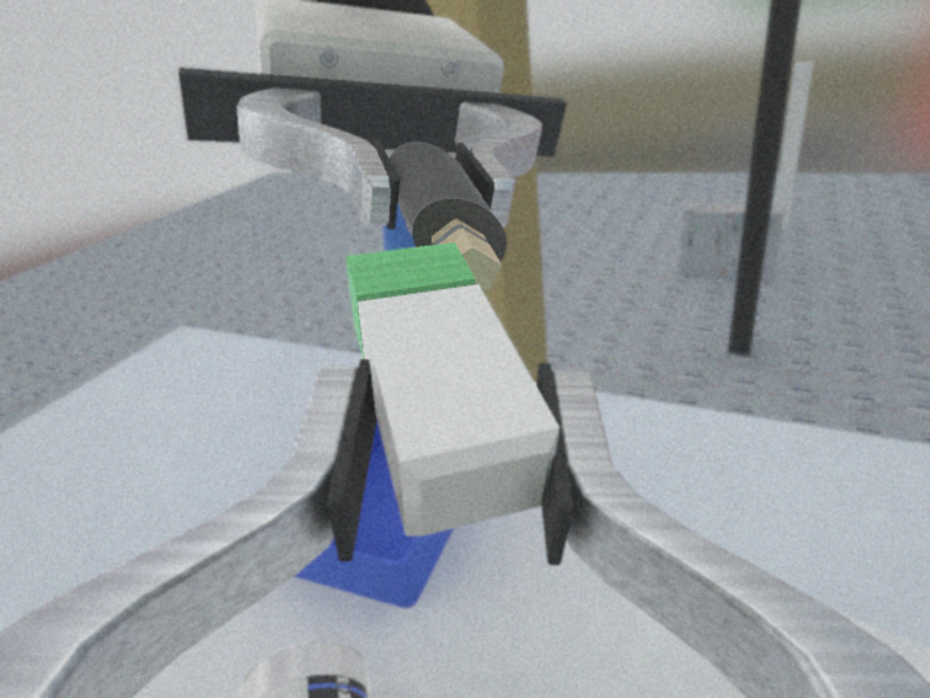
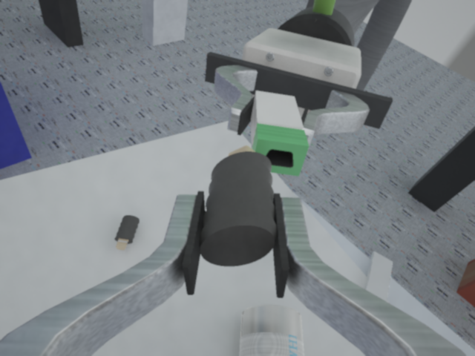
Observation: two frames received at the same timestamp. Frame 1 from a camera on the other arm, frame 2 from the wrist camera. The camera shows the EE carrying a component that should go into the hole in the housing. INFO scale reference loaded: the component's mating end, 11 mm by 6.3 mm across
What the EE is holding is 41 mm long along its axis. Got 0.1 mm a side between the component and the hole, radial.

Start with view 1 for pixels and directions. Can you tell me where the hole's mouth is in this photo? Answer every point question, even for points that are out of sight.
(403, 283)
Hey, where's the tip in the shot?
(477, 268)
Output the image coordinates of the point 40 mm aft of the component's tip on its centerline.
(426, 177)
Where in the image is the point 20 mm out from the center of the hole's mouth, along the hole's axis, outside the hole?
(382, 229)
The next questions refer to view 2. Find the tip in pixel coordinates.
(241, 155)
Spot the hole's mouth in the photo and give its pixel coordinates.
(279, 158)
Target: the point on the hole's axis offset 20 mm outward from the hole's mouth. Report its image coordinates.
(284, 195)
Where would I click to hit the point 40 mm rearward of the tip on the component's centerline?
(236, 243)
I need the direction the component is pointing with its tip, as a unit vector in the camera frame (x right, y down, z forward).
[0.04, -0.59, 0.81]
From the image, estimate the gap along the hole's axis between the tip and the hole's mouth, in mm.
1 mm
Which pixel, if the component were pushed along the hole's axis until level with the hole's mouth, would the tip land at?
(241, 153)
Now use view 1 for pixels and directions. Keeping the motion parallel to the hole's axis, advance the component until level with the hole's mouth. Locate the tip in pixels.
(479, 272)
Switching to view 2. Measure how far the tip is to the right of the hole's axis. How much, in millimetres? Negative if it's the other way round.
-13
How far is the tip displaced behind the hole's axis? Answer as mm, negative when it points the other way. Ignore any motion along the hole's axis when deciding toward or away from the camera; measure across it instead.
-3
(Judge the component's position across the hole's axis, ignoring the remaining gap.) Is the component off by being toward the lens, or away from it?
Toward the lens, 3 mm.
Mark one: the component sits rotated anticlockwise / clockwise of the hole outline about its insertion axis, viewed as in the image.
anticlockwise
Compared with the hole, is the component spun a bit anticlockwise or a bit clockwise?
anticlockwise
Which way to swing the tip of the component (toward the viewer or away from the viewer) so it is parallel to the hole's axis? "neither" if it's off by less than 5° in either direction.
neither
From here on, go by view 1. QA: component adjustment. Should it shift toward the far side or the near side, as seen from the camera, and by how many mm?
Near side, 5 mm
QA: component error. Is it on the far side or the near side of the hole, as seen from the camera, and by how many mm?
Far side, 5 mm
